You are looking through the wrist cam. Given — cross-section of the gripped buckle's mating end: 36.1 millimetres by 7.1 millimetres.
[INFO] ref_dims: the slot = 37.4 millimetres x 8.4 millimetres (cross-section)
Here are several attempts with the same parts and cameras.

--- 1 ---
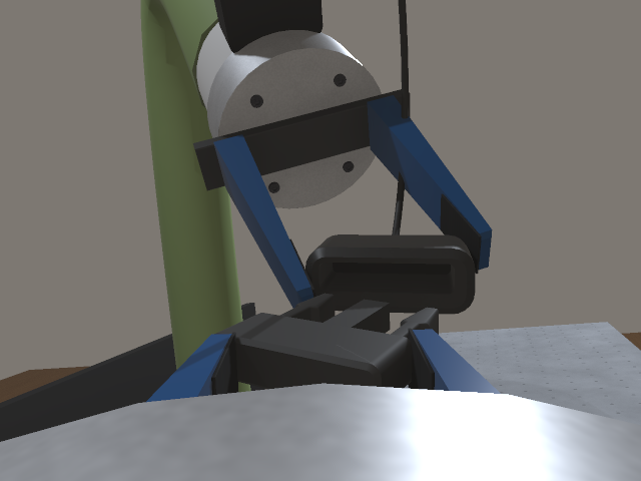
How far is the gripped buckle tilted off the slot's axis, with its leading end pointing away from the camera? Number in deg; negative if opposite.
-7
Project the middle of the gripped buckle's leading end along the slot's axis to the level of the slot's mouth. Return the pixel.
[381, 299]
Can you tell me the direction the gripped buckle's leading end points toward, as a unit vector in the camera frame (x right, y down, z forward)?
[0.52, -0.17, 0.84]

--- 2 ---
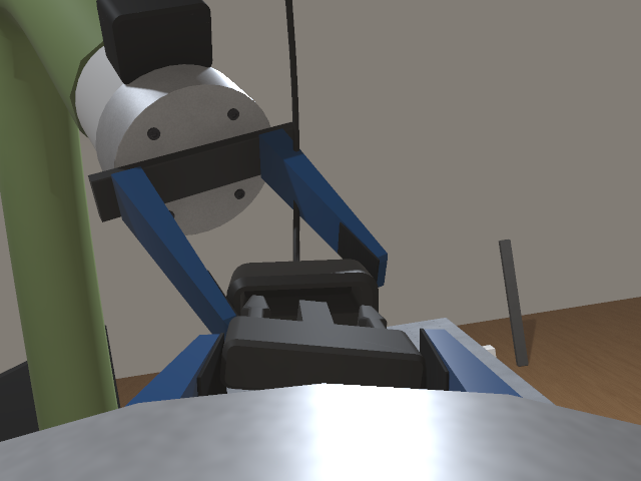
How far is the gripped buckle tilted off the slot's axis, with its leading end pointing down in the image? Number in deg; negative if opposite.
0
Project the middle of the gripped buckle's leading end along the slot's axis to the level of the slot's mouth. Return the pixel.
[305, 291]
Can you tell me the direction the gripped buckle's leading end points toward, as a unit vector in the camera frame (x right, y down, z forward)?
[-0.08, -0.15, 0.98]

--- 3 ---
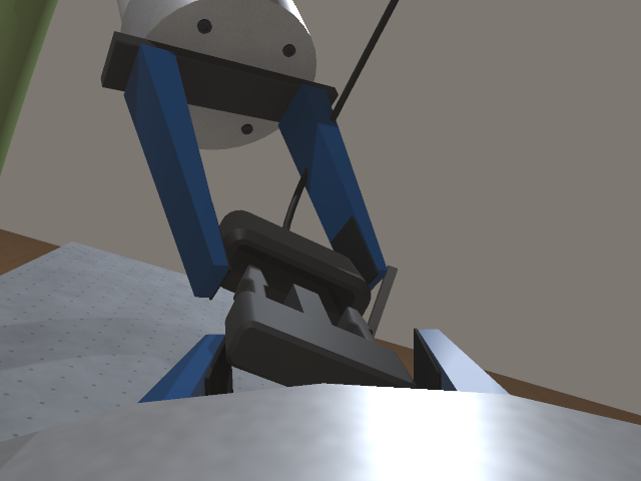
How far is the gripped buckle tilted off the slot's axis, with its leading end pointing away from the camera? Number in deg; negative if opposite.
0
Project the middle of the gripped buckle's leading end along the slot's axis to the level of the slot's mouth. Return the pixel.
[293, 283]
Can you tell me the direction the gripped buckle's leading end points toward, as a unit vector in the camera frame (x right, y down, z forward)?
[-0.17, -0.27, 0.95]

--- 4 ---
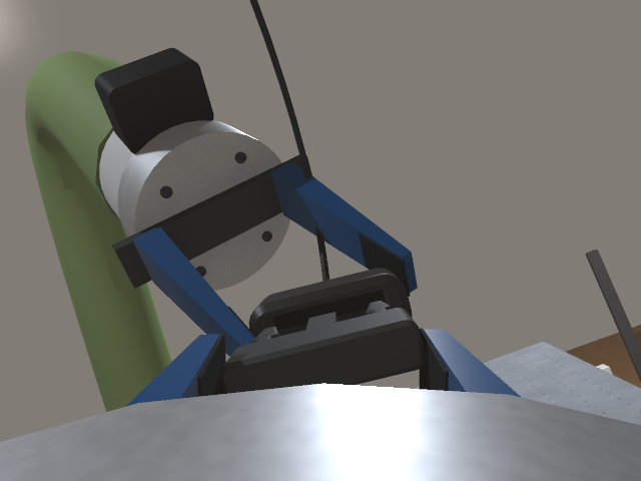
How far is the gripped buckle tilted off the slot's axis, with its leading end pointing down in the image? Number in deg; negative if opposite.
0
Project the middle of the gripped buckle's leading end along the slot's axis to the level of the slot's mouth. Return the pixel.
[326, 318]
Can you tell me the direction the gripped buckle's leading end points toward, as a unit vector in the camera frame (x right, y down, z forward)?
[0.02, -0.04, 1.00]

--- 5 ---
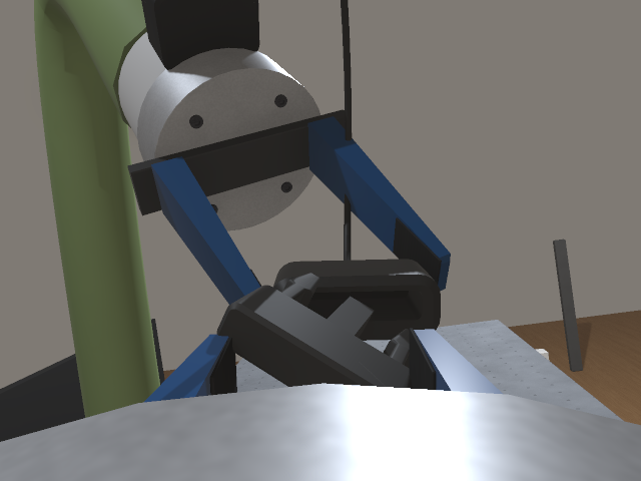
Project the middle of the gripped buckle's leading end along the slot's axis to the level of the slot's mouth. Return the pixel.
[354, 306]
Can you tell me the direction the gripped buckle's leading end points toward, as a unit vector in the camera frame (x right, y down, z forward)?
[0.31, -0.16, 0.94]

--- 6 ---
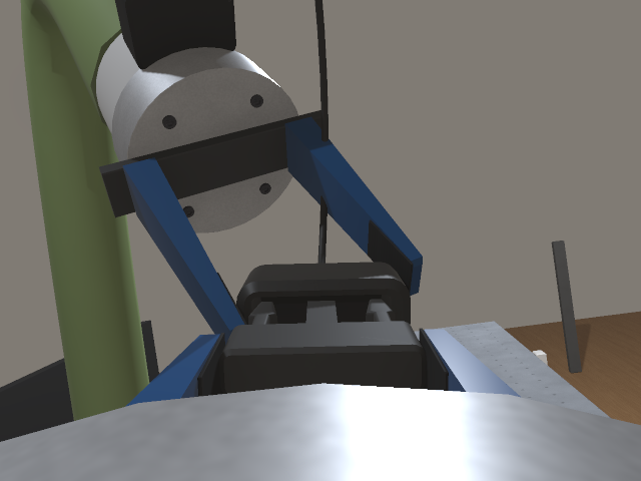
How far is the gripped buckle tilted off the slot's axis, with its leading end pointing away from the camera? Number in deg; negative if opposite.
0
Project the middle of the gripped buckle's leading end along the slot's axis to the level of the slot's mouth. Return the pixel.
[321, 311]
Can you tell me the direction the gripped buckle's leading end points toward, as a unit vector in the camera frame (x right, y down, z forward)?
[0.00, -0.15, 0.99]

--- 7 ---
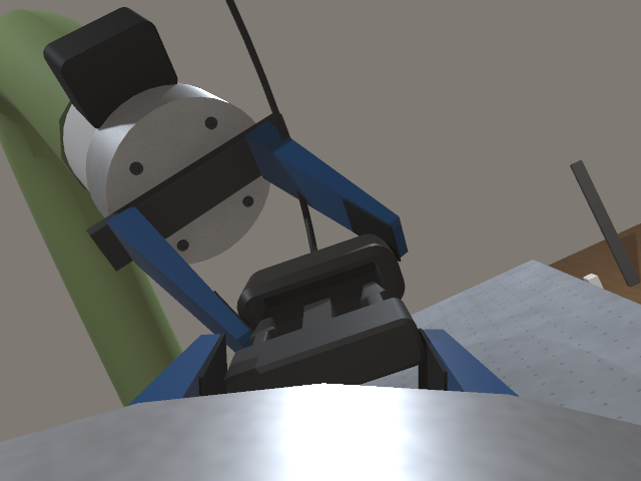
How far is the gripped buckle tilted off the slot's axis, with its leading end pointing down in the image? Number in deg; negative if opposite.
0
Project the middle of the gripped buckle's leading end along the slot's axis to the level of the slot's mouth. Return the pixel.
[321, 304]
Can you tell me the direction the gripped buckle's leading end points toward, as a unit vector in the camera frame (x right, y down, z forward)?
[0.00, -0.15, 0.99]

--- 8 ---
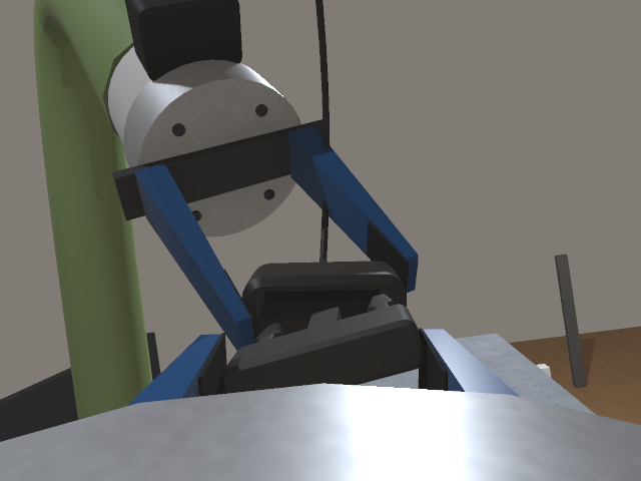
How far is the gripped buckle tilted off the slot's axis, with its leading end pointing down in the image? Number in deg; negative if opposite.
3
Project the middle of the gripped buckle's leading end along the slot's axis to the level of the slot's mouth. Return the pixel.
[328, 311]
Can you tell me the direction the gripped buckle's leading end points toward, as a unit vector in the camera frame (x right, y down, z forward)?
[0.05, -0.08, 1.00]
